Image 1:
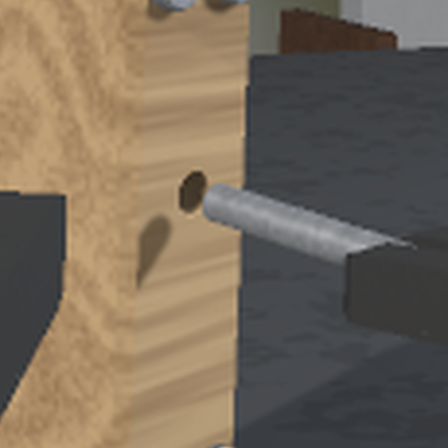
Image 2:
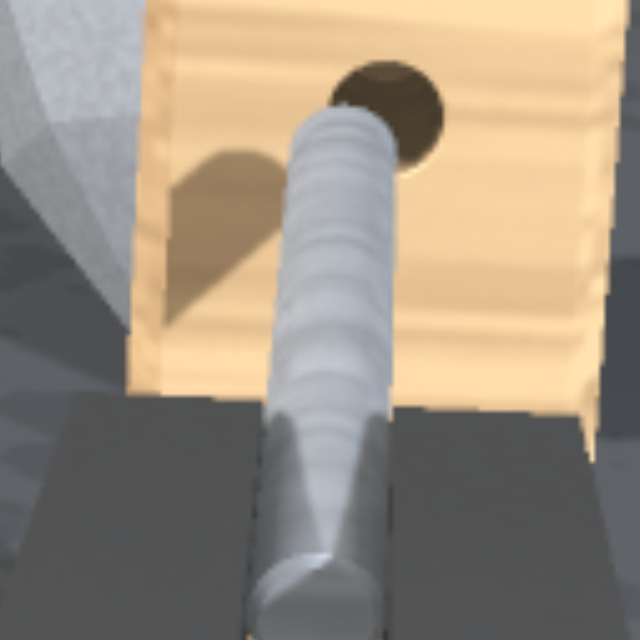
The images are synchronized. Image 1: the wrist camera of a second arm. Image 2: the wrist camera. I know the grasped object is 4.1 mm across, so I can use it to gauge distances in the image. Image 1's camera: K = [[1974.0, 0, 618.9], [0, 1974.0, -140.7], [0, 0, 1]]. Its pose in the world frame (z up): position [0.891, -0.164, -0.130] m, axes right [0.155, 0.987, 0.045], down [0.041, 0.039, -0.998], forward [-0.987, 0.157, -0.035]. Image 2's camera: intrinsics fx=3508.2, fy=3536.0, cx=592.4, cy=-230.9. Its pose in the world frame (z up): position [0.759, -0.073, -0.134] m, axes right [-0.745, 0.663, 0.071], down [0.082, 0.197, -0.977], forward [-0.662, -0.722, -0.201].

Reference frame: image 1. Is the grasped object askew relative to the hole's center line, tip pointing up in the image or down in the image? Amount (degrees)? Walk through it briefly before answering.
Tip at x=213, y=201
10 mm back along its center line: x=286, y=225
If it were straight, that would be at x=287, y=214
The difference has a component of 10.4 px down in the image
At about 9.89 px/mm, that's 10.4 / 9.89 = 1.1 mm
Its back end leans asin(1.1 / 10) = 6° that way, so its tip points up in the image
So: Up, 6 degrees
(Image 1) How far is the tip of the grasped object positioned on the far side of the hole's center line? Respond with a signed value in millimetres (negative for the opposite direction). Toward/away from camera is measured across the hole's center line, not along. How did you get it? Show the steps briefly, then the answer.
Image 1: tip at x=213, y=201, hole at x=193, y=193
Image 2: tip at x=343, y=151, hole at x=385, y=120
Let g be the gap along the axis, d the offset away from image 1's camera, and s the offset downward in image 1
s ≈ 0.4 mm
In image 1 it looks 2.1 mm out along the axis: 0.76 g + 0.65 d = 2.1
In image 2 it looks -1.6 mm across the axis (right is positive): 0.95 d - 0.31 s = -1.6
Solving: g = 4.1 mm, d = -1.6 mm
So: -1.6
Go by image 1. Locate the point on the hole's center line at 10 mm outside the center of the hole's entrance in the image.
x=266, y=206
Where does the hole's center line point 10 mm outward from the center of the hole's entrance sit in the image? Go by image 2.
x=383, y=204
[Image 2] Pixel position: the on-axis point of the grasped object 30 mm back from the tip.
x=319, y=568
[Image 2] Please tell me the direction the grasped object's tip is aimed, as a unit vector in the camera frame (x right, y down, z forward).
[-0.04, -0.31, 0.95]
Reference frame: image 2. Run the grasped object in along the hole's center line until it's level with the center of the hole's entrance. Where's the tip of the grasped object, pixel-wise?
x=345, y=118
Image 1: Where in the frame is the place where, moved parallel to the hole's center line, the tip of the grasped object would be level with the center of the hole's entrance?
x=183, y=195
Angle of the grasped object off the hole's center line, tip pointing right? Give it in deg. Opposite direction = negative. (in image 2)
0
